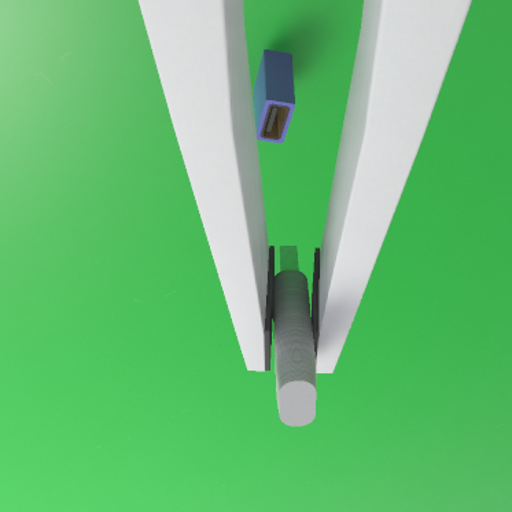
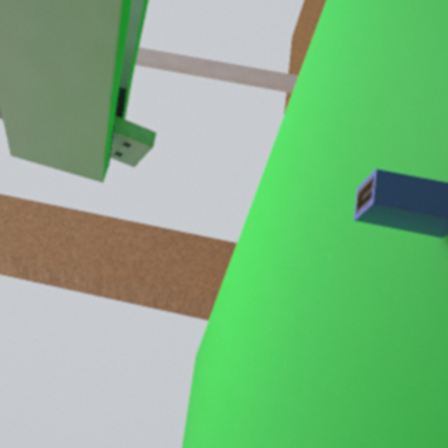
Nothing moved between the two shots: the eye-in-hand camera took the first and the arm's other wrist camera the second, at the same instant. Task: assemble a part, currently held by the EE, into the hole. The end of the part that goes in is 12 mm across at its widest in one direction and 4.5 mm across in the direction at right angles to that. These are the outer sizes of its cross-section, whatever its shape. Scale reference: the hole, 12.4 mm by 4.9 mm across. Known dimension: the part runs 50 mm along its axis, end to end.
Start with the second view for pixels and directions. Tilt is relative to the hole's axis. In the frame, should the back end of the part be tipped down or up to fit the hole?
down
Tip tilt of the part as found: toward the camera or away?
As found, the tip is tilted 17° away from the camera.
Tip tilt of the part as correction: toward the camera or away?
As correction, the tip should be tilted 17° toward the camera.
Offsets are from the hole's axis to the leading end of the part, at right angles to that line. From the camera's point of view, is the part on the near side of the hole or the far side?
The near side.
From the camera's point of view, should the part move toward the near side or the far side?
Toward the far side.
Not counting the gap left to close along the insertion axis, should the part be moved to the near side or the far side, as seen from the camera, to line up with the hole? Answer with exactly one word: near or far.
far
